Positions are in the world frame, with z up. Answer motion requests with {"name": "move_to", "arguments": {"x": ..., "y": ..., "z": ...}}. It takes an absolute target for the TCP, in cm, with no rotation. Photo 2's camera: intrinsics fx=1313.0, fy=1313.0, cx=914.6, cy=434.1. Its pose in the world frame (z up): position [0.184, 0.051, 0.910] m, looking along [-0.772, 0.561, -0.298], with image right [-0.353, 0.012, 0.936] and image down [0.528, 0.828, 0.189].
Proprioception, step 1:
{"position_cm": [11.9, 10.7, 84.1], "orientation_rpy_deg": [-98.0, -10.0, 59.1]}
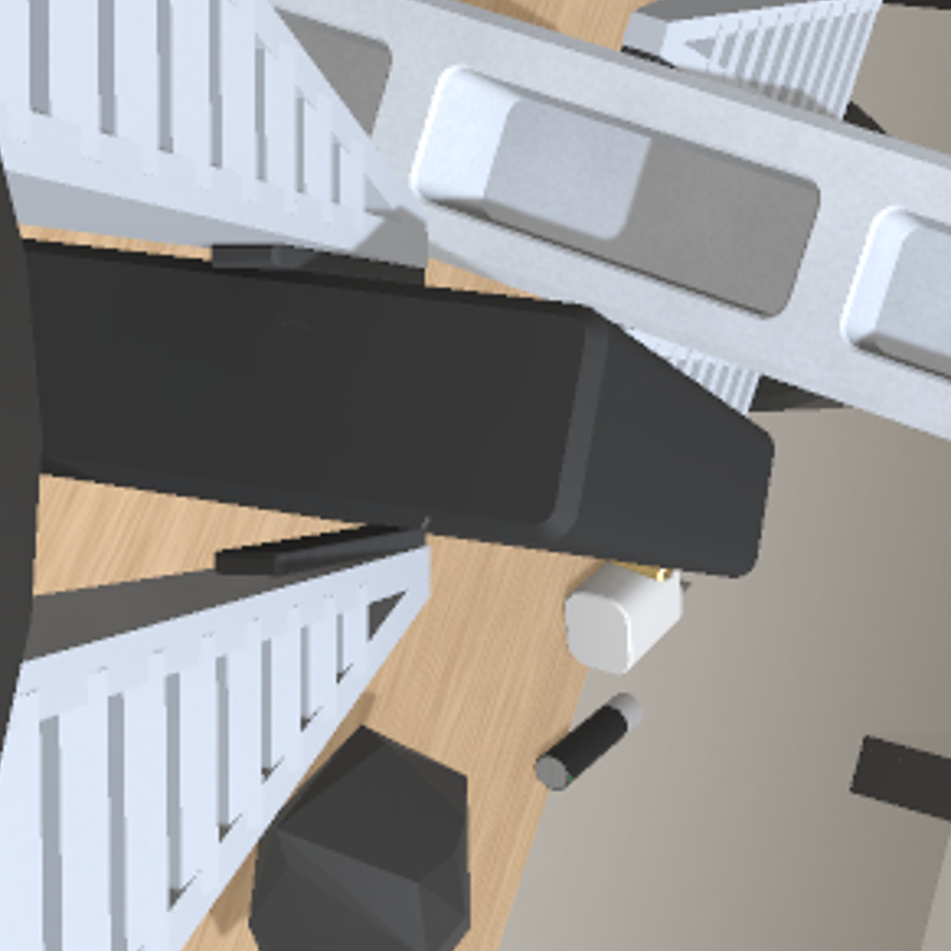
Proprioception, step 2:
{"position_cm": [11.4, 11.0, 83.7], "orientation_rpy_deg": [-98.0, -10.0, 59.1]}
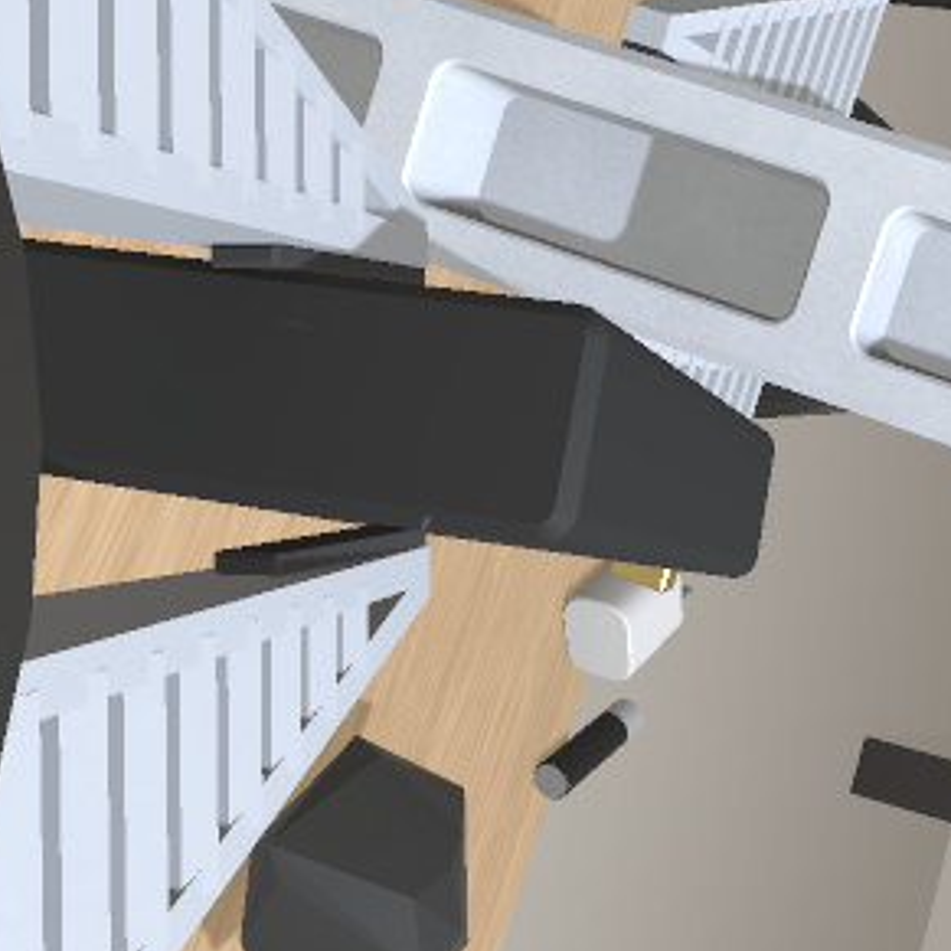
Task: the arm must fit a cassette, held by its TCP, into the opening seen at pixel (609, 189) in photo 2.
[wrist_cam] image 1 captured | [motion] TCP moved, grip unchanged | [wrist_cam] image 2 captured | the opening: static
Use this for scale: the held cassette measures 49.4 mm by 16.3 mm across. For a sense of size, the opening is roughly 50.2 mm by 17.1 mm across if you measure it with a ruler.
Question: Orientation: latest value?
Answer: [-98.0, -10.0, 59.1]
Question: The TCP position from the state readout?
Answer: [11.4, 11.0, 83.7]
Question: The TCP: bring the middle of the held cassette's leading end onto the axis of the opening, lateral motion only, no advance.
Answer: {"name": "move_to", "arguments": {"x": 9.7, "y": 8.2, "z": 83.4}}
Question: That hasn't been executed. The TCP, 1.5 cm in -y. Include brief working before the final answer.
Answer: Now at [11.4, 11.0, 83.7]
Move by [0.0, -1.5, 0.0]
x: 11.4 + 0.0 = 11.4
y: 11.0 - 1.5 = 9.5
z: 83.7 + 0.0 = 83.7
So: {"name": "move_to", "arguments": {"x": 11.4, "y": 9.5, "z": 83.7}}
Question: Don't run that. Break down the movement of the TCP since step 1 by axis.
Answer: [-0.5, 0.3, -0.4]
